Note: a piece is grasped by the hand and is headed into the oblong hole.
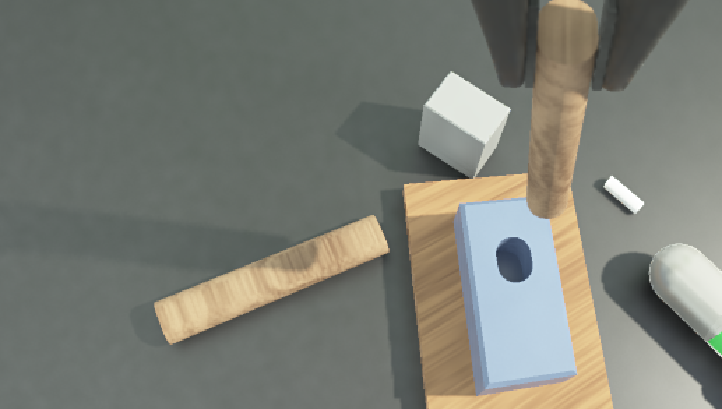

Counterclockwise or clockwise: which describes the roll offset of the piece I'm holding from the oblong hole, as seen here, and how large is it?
Clockwise, 11°.
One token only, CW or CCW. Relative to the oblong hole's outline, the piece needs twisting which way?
CCW
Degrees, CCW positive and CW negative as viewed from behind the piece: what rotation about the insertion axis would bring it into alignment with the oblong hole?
11°
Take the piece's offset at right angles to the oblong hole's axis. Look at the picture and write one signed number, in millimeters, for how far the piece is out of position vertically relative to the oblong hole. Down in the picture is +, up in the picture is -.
-4.1 mm
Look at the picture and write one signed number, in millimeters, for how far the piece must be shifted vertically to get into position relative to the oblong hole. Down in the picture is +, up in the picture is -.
+4.1 mm
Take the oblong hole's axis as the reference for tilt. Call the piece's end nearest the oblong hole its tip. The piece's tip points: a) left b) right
b
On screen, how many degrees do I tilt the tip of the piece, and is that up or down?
3°, up
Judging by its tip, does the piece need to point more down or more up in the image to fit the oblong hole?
up
